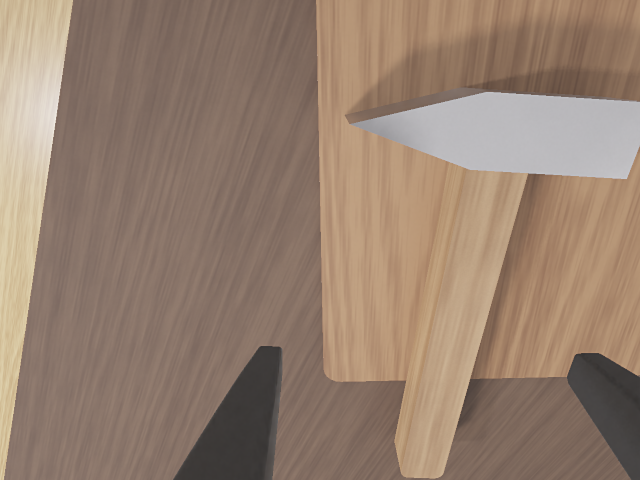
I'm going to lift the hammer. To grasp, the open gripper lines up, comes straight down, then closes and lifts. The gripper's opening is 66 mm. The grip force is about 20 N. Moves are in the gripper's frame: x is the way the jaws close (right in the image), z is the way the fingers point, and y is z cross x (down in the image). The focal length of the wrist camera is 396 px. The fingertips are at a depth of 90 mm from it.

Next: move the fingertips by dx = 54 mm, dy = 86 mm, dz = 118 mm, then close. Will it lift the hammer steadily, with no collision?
No

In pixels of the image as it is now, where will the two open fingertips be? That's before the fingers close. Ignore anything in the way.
(389, 339) and (500, 341)

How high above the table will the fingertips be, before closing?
5 mm

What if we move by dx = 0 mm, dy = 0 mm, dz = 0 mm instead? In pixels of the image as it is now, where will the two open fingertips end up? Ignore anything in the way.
(282, 361) and (570, 367)

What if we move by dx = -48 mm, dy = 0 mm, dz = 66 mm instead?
(167, 237) and (343, 242)
